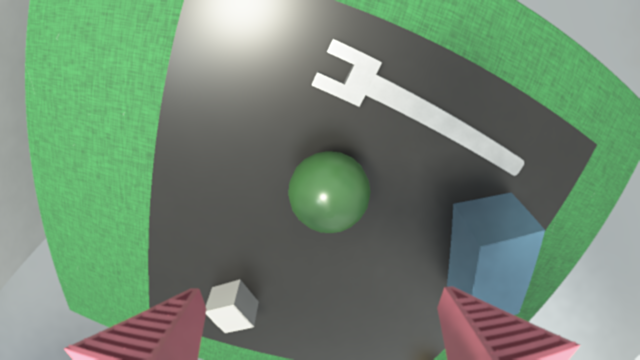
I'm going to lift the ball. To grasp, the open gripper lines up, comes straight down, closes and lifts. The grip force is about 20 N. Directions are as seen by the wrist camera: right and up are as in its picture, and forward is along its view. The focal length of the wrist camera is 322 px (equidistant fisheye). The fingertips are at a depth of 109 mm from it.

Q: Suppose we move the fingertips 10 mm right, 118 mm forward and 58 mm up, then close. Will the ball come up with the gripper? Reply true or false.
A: false

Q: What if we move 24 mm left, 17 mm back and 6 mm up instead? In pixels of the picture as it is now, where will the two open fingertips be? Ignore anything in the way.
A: (123, 291) and (389, 303)

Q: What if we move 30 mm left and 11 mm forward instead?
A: (149, 283) and (359, 292)
